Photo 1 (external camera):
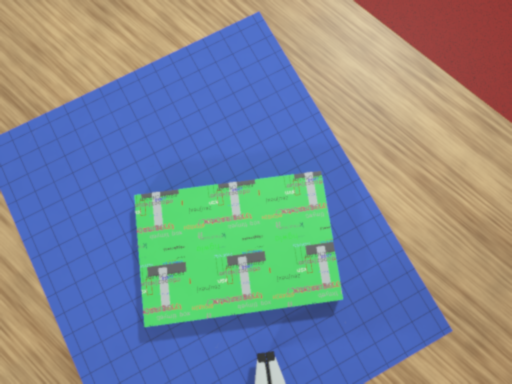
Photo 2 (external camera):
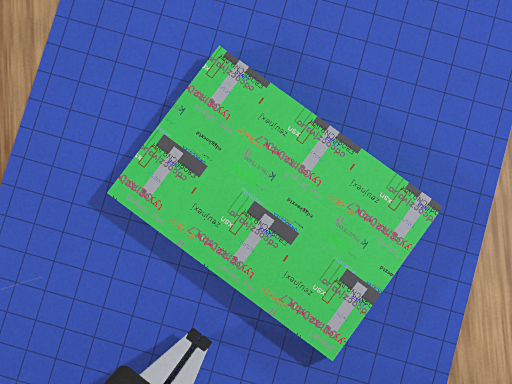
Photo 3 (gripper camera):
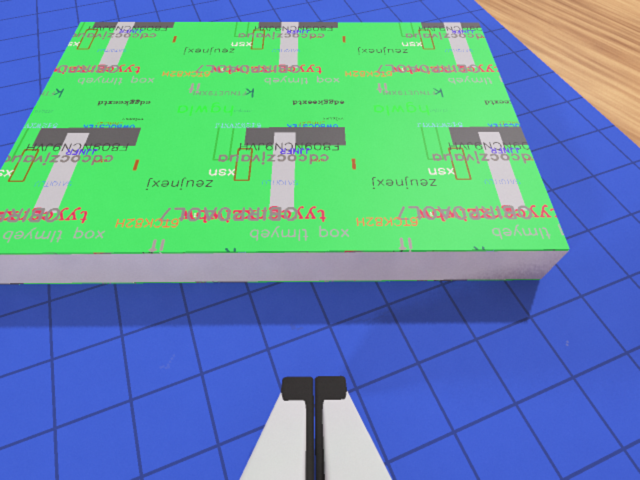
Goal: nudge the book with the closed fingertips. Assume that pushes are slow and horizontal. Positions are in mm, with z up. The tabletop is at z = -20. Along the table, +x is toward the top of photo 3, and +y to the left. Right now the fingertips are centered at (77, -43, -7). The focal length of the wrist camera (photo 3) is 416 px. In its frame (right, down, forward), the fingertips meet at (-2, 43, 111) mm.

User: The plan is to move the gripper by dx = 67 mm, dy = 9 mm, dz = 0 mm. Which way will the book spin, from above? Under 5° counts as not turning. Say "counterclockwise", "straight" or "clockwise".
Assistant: straight

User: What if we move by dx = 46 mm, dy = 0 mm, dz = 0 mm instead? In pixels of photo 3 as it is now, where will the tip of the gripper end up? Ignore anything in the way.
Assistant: (315, 253)

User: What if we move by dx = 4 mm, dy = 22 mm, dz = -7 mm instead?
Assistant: (237, 390)

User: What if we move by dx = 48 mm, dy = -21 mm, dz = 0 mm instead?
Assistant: (379, 247)

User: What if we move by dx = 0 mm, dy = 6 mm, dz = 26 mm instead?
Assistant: (286, 374)

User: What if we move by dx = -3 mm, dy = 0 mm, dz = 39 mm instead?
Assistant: (313, 373)
